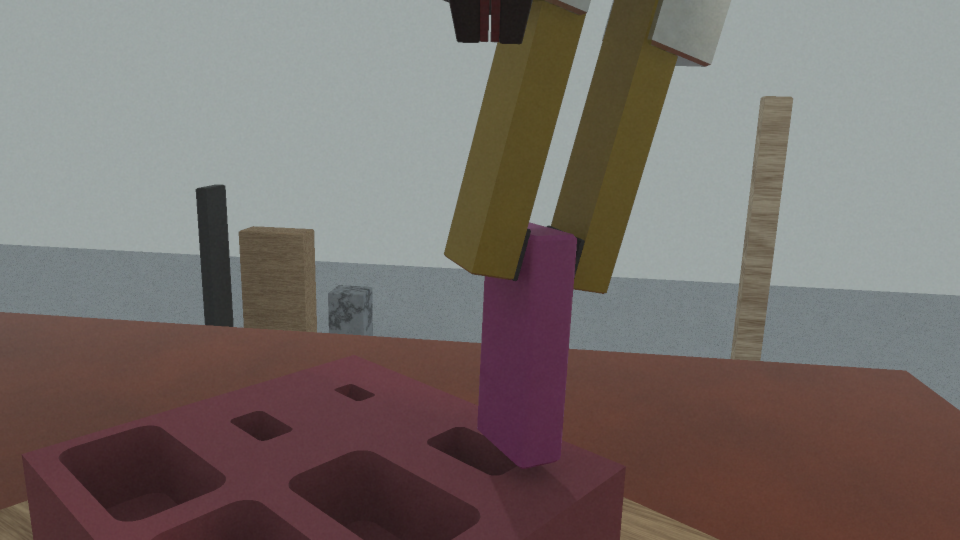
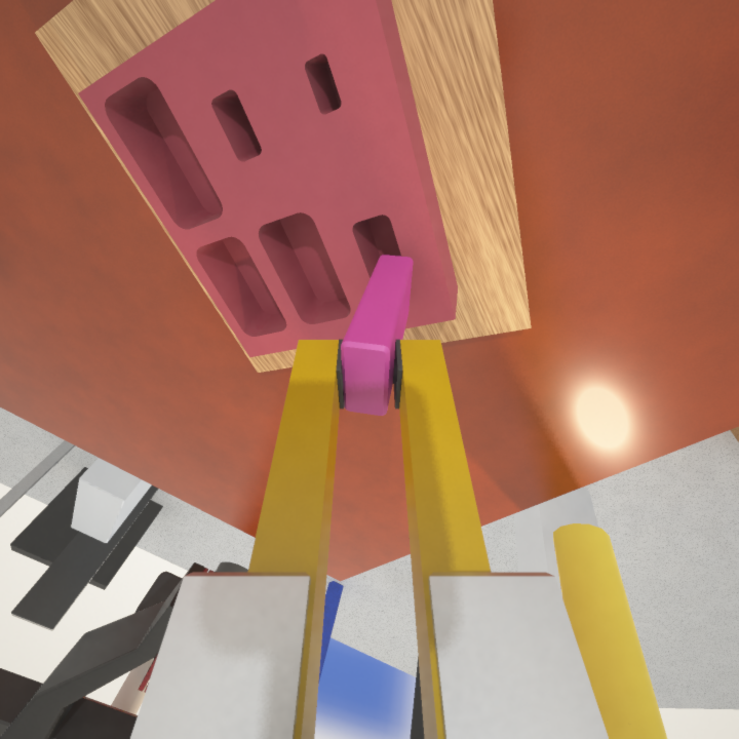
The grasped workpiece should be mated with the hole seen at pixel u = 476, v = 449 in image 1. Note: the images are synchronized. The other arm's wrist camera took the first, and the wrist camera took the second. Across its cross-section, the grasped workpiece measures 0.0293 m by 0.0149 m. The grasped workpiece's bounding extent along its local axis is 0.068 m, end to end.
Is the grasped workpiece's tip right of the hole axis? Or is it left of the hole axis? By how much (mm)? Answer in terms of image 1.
right, 12.8 mm
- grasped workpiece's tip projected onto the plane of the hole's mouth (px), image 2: [396, 280]
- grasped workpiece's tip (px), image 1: [516, 445]
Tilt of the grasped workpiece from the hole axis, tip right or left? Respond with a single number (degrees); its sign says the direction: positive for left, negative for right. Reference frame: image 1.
+1
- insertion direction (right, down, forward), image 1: [-0.03, 0.97, 0.22]
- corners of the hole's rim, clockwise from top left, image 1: [422, 441], [459, 424], [532, 457], [495, 478]
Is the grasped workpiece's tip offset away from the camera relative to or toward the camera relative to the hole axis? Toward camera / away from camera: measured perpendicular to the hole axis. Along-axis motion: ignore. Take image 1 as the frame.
toward
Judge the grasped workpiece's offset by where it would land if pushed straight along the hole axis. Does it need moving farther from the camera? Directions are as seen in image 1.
Yes.
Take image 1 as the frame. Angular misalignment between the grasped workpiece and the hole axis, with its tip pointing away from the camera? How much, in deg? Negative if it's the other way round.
-1
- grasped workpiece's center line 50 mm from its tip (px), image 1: [526, 289]
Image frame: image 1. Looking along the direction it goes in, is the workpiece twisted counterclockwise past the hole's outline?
No.
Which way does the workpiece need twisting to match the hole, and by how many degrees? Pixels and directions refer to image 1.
Counterclockwise, 21°
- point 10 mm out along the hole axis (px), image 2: [376, 263]
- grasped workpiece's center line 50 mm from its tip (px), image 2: [374, 349]
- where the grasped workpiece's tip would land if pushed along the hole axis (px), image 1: [516, 461]
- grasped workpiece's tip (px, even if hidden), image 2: [394, 286]
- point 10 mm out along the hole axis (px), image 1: [477, 420]
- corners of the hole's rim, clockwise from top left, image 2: [349, 224], [388, 212], [409, 281], [374, 290]
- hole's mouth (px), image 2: [380, 254]
